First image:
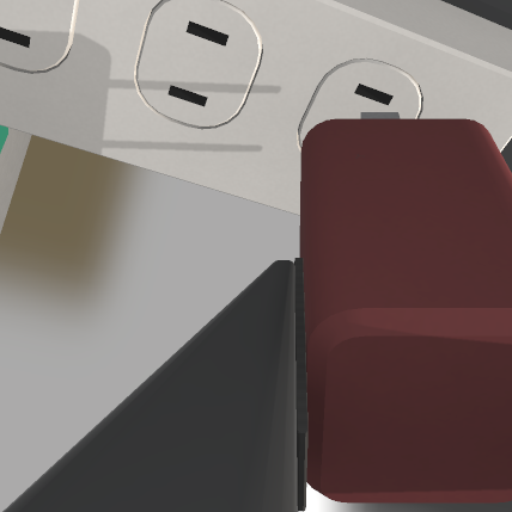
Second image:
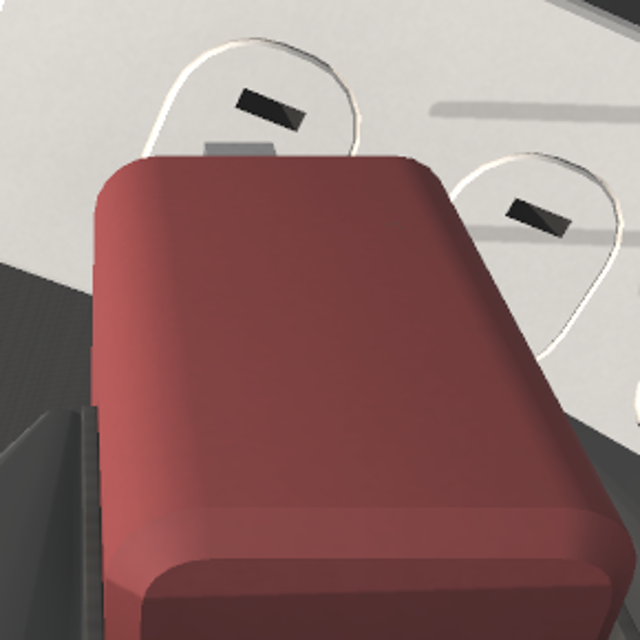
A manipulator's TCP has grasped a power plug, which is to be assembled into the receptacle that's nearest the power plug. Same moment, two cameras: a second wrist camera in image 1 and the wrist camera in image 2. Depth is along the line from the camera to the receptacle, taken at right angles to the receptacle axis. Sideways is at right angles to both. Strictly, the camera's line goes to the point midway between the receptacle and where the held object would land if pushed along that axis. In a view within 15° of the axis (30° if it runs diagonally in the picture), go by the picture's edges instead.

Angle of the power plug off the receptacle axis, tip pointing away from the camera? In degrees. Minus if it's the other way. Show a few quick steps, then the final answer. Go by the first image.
Tip at [375, 149]
50 mm back along its center line: [421, 353]
If it were straight, that would be at [411, 389]
The difference has a component of 31.2 px closer to the camera
At about 4.85 px/mm, that's 31.2 / 4.85 = 6.4 mm
Its rear end leans asin(6.4 / 50) = 7° that way, so its tip points farther from the camera
Answer: +7

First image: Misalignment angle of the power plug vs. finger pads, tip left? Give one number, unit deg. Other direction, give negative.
0

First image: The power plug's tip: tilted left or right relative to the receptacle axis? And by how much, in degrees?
Left, 2°

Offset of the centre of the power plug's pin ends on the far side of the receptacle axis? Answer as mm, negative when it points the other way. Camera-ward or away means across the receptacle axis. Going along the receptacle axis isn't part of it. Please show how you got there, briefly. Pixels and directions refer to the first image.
The first image: tip at [375, 149], receptacle at [358, 122]
The second image: tip at [231, 210], receptacle at [243, 167]
Let g be the gap along the axis, d the offset away from the first image's camera, and s the offset to the right in the first image
s ≈ 2.4 mm
In the first image it looks 5.0 mm out along the axis: 0.55 g + 0.83 d - 0.01 s = 5.0
In the second image it looks 3.2 mm out along the axis: 0.34 g - 0.91 d - 0.22 s = 3.2
Solving: g = 9.8 mm, d = -0.4 mm
Answer: -0.4

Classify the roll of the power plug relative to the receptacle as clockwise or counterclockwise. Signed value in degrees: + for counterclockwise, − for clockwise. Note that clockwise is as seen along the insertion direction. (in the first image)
+21

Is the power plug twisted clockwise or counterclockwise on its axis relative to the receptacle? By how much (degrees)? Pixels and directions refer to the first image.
Counterclockwise, 21°

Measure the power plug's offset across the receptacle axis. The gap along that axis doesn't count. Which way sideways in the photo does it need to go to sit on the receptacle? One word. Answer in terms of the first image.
left

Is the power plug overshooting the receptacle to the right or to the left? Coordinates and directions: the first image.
right
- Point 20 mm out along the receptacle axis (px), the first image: [366, 189]
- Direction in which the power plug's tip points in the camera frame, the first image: [0.00, -0.62, 0.79]
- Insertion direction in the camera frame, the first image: [0.01, -0.72, 0.70]
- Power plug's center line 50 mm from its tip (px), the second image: [316, 589]
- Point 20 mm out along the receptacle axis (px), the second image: [272, 241]
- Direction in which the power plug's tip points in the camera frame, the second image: [0.00, -0.62, 0.79]
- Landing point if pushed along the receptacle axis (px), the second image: [220, 176]
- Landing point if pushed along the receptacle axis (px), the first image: [371, 118]
